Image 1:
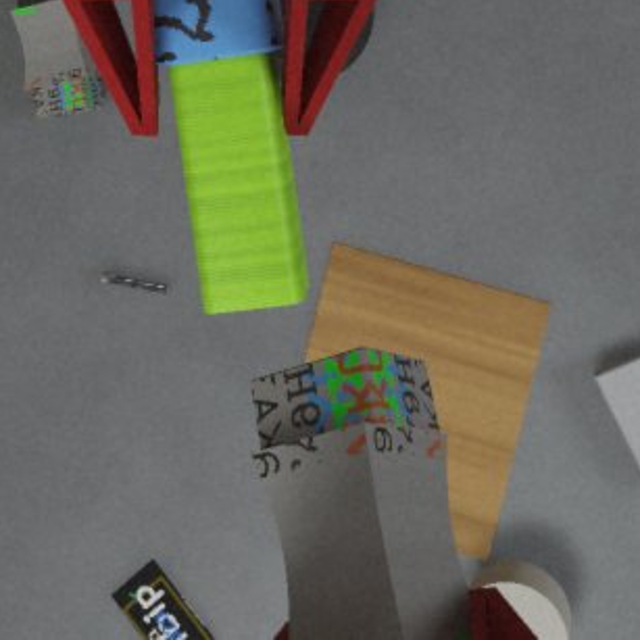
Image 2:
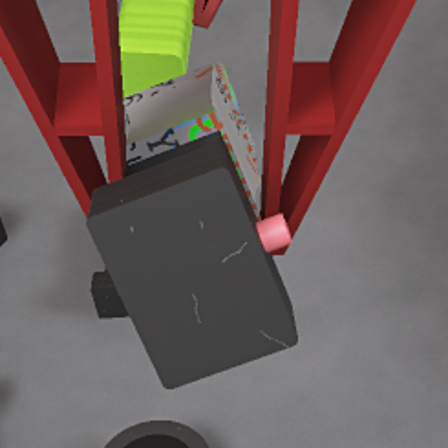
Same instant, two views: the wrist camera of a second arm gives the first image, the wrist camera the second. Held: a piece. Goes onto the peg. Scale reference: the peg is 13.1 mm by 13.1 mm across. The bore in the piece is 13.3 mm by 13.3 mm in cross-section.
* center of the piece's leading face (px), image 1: (338, 370)
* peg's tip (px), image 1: (257, 297)
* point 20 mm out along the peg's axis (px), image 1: (279, 444)
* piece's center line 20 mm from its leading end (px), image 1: (367, 527)
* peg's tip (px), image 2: (147, 80)
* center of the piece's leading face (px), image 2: (192, 123)
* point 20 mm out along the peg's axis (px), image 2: (134, 158)
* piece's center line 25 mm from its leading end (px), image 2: (193, 172)
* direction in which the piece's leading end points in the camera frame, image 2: [-0.01, -0.40, 0.92]
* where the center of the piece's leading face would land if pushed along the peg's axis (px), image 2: (197, 82)
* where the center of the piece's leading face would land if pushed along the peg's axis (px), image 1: (327, 289)

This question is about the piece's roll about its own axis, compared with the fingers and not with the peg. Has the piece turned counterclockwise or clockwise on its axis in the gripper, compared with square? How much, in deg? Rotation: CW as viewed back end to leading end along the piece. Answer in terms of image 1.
22 degrees counterclockwise

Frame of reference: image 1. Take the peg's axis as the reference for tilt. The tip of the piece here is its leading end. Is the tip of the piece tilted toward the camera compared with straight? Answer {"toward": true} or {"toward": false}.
{"toward": false}

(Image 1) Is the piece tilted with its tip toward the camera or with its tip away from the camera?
It's tilted 27° with its tip away from the camera.

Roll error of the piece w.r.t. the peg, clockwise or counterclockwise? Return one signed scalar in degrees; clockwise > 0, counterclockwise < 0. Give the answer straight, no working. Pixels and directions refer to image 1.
-23

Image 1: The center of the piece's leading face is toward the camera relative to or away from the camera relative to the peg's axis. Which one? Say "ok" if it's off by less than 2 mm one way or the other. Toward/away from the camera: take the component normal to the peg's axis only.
ok

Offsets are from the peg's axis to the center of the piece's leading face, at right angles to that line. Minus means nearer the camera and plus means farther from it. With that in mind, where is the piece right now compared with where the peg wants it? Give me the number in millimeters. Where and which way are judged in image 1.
-1.3 mm
